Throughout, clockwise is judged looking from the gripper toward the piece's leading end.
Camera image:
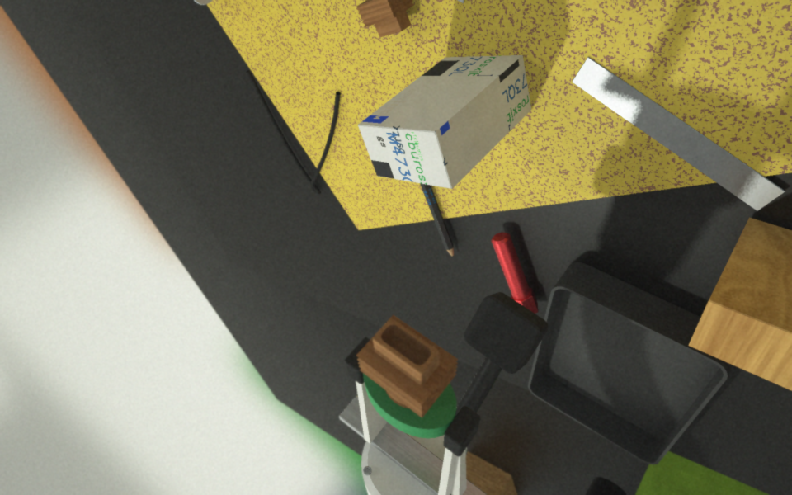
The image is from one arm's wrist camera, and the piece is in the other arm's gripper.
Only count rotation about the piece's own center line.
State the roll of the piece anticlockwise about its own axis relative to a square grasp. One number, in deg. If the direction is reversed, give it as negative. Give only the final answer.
1
